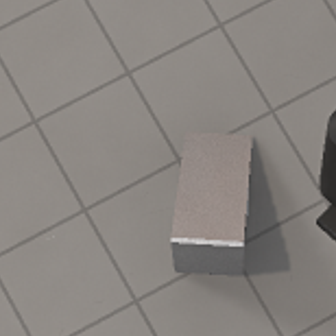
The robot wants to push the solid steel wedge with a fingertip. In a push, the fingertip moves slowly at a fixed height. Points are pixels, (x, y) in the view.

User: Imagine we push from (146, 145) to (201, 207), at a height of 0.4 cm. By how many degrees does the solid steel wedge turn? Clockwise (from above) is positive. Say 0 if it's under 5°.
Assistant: 38
